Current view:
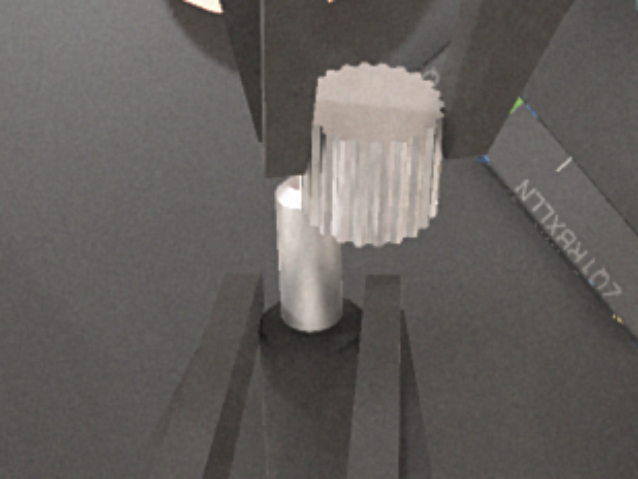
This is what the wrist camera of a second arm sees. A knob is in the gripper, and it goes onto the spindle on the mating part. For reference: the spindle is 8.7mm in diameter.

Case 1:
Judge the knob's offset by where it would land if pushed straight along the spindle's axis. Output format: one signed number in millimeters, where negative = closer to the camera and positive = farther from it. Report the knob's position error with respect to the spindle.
-9

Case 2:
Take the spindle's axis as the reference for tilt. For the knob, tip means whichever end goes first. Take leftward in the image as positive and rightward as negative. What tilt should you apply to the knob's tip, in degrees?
-2.5°

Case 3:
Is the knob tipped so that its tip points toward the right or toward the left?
Its tip points toward the left.

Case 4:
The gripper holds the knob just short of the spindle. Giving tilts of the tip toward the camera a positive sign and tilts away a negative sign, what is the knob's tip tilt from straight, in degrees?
-8.1°

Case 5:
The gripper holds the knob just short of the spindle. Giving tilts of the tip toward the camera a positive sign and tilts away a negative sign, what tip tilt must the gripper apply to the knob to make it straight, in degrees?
+8.1°

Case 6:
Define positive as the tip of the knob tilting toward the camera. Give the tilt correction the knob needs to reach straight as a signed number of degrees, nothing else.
8.1

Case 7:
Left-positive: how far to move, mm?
8 mm
